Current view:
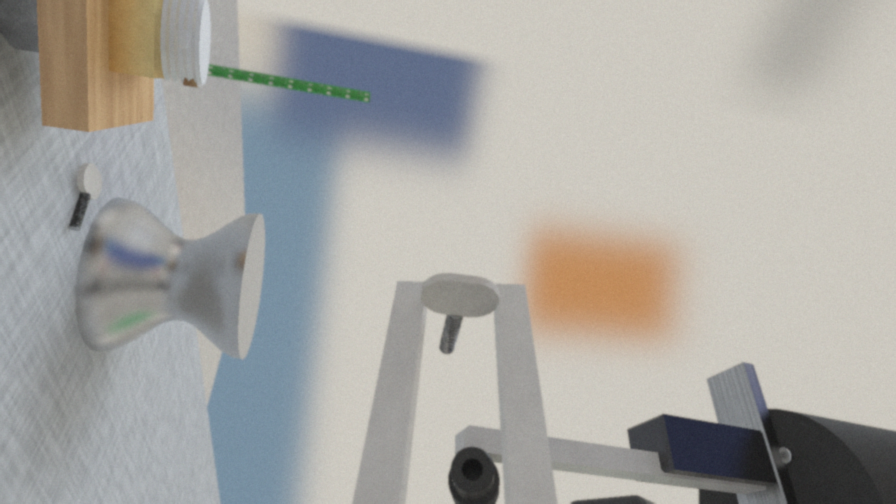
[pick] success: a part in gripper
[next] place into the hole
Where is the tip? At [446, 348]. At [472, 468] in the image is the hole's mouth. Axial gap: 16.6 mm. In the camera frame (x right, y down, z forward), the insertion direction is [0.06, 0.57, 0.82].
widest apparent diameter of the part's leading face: 16 px
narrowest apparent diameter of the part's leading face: 14 px
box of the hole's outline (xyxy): [462, 458, 482, 479]
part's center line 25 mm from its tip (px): [463, 284]
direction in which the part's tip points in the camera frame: [-0.15, 0.68, 0.72]
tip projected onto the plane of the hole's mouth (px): [451, 373]
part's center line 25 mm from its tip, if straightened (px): [437, 297]
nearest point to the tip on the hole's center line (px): [469, 451]

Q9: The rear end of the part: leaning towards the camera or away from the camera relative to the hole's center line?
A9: away

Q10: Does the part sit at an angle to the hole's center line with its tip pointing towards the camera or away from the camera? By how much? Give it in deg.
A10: towards, 6 degrees

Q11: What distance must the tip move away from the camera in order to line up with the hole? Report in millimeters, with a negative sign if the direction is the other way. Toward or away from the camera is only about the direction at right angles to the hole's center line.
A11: -25.2

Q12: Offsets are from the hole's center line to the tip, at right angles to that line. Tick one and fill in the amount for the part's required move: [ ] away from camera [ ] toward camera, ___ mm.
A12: Toward camera, 25.2 mm
